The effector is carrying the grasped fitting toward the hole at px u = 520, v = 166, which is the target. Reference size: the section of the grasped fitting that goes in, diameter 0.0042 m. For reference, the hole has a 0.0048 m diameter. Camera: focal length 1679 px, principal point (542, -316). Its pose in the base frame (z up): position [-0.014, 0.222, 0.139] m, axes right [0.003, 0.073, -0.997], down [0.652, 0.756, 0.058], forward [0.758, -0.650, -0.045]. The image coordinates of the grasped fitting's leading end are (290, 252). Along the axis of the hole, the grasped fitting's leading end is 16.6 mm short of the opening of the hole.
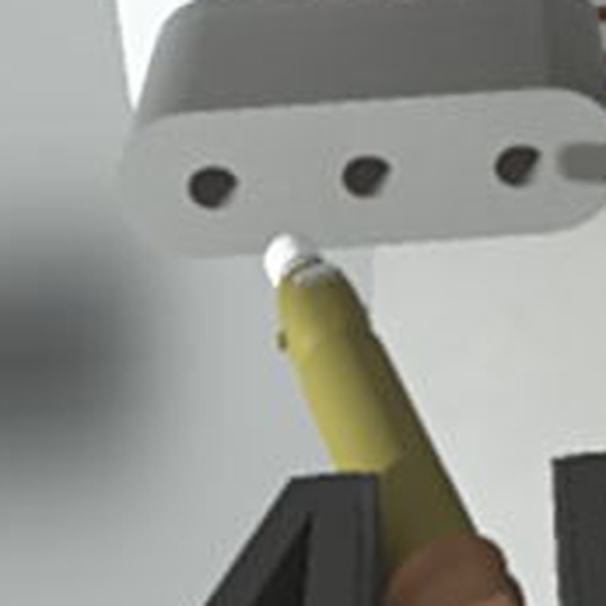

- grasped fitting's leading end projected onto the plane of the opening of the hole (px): (304, 134)
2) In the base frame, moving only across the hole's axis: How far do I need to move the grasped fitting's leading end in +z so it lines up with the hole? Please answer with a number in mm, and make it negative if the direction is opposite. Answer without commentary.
-19.7
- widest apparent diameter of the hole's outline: 51 px
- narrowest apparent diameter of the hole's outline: 43 px
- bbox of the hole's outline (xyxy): [494, 144, 545, 187]
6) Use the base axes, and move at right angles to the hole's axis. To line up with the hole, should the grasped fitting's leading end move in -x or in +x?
+x
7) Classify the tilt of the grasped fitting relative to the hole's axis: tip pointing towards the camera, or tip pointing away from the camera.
away
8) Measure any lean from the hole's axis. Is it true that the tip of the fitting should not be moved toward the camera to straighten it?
No
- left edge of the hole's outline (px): (494, 166)
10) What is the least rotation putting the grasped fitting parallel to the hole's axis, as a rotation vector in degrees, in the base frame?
[17, 10, -1]
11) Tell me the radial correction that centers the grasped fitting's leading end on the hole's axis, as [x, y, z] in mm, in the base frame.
[4.5, 2.5, -19.7]
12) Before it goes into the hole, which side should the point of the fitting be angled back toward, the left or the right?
It should be angled back toward the right.
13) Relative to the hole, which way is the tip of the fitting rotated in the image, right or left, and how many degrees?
Left, 20 degrees
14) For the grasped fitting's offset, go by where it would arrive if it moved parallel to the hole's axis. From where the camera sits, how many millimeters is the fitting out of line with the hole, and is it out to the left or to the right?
20.1 mm, to the left
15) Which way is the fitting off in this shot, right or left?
It's off to the left.
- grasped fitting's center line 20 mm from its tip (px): (362, 409)
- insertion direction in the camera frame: [-0.06, -0.34, 0.94]
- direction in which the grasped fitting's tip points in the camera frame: [-0.40, -0.28, 0.88]
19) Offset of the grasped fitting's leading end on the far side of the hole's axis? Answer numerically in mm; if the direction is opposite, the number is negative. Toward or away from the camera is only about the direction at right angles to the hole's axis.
-3.6
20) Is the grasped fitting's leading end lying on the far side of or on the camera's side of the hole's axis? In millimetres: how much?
3.6 mm to the camera's side
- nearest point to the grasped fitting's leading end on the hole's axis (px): (529, 285)
